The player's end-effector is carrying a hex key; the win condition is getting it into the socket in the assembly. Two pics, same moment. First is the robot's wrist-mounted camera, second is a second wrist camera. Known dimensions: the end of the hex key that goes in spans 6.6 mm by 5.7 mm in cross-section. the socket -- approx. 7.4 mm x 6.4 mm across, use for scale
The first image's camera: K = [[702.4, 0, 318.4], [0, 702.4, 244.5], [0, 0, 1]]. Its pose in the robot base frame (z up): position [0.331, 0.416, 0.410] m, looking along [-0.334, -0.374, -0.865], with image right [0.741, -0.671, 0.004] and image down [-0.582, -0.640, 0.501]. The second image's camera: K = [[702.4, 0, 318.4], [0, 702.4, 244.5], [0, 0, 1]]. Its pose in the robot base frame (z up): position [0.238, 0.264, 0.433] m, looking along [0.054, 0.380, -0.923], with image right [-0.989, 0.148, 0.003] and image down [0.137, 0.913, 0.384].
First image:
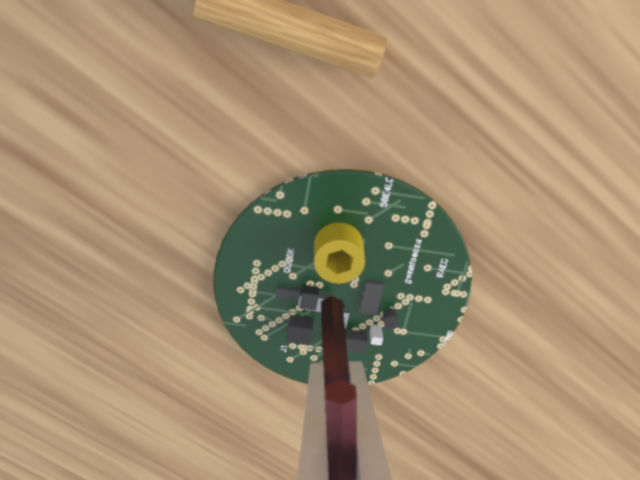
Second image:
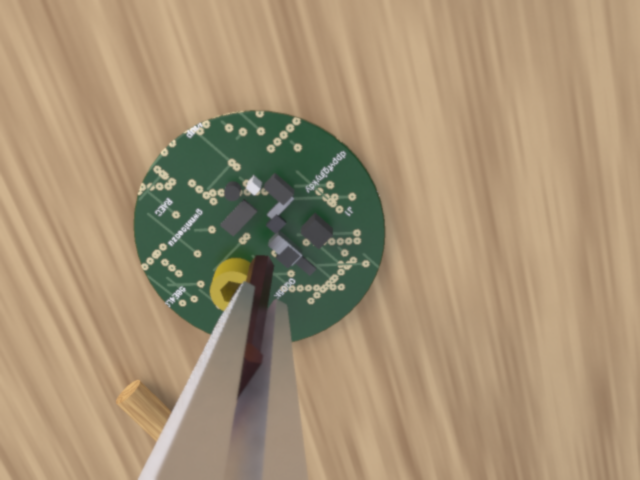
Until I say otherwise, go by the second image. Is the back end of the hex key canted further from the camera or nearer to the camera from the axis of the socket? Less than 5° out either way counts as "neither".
neither
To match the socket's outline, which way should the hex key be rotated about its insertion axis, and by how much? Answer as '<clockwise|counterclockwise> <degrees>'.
clockwise 11
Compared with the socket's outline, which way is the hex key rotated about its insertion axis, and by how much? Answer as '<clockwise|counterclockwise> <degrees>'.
counterclockwise 11
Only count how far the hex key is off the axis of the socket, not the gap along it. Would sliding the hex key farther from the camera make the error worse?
No
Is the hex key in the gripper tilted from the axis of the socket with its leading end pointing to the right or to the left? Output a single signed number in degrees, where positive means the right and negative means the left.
1
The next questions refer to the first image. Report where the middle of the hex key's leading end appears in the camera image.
(331, 304)
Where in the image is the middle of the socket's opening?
(339, 262)
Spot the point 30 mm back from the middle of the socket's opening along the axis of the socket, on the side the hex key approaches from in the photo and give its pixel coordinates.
(343, 336)
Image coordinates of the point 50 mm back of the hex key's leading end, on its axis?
(341, 456)
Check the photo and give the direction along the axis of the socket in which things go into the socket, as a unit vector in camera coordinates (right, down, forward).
[0.00, -0.50, 0.87]
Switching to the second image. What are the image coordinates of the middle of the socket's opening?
(233, 292)
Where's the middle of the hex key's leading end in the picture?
(262, 264)
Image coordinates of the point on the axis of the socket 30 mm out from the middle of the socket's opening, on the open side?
(219, 350)
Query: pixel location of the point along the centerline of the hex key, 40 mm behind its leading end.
(247, 337)
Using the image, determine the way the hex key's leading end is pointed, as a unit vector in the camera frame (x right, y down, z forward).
[0.00, -0.36, 0.93]
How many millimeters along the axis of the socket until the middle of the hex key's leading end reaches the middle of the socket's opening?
1 mm
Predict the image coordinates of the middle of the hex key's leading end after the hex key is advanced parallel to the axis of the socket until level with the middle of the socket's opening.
(262, 262)
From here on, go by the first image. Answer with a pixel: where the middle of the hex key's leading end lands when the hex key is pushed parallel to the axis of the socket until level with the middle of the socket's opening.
(331, 301)
